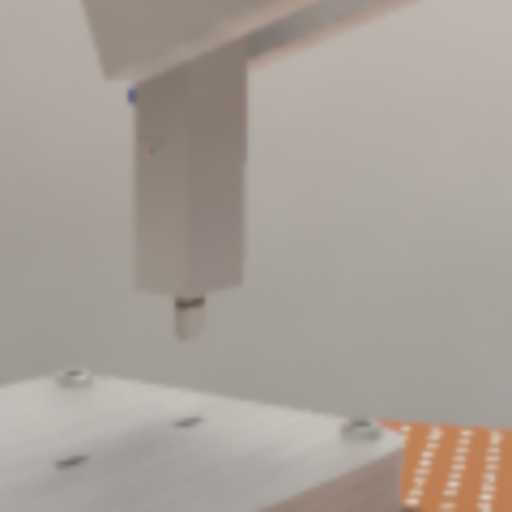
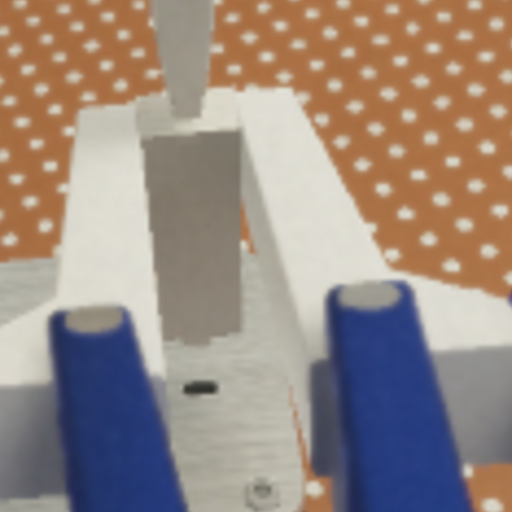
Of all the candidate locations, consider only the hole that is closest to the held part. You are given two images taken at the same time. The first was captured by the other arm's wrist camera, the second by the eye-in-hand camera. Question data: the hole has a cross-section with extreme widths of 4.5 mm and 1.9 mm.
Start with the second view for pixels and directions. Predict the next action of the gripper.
It's lined up and straight, so guide it straight in.

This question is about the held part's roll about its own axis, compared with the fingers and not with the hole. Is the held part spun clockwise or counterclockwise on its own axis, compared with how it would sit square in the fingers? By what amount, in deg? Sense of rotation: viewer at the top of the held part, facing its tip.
Hard to tell from this view: probably between 14° clockwise and 20° counterclockwise. A closer look or another angle would help.

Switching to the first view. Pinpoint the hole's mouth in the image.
(187, 421)

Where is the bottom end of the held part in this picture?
(188, 338)

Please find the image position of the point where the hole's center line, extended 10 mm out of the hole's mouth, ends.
(188, 330)

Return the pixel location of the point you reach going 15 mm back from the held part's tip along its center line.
(190, 198)

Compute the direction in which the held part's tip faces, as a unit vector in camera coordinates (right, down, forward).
[-0.02, 0.98, 0.20]

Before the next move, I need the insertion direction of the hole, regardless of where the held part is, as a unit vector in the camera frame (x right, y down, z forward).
[-0.02, 0.98, 0.20]

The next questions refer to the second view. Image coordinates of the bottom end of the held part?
(198, 345)

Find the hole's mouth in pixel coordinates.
(200, 387)

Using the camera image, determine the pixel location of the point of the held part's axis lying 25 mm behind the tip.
(191, 209)

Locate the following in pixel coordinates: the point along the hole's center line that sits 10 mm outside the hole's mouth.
(197, 340)

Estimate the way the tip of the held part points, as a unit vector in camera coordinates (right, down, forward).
[0.14, 0.65, 0.74]

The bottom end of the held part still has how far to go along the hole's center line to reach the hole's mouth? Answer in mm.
9.1 mm

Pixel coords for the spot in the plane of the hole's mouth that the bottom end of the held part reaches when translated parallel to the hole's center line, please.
(200, 387)

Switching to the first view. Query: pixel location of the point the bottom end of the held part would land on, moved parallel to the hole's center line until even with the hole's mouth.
(187, 421)
